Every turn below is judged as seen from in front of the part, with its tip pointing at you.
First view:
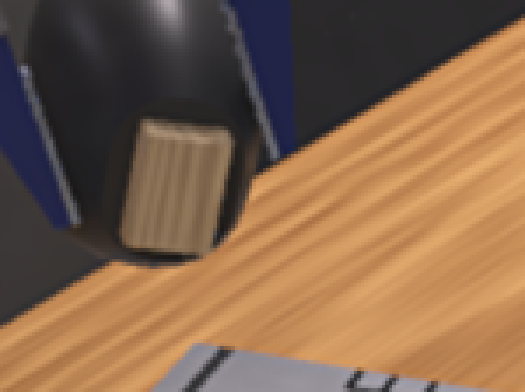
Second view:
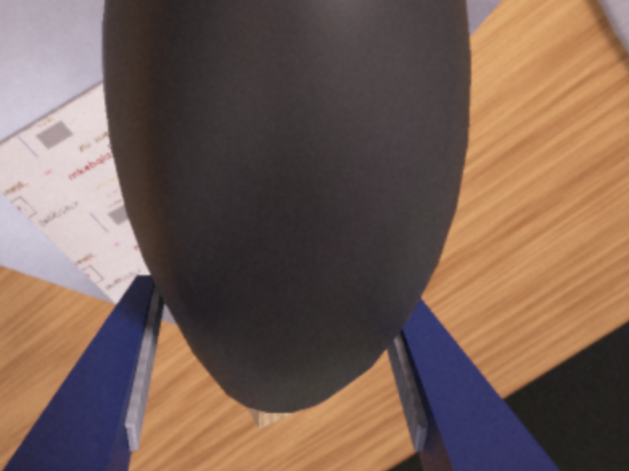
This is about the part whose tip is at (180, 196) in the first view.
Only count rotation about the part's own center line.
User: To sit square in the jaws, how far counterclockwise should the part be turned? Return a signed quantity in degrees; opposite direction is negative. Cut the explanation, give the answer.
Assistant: 27.2

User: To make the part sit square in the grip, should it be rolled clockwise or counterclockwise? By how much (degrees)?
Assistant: 27.2 deg counterclockwise
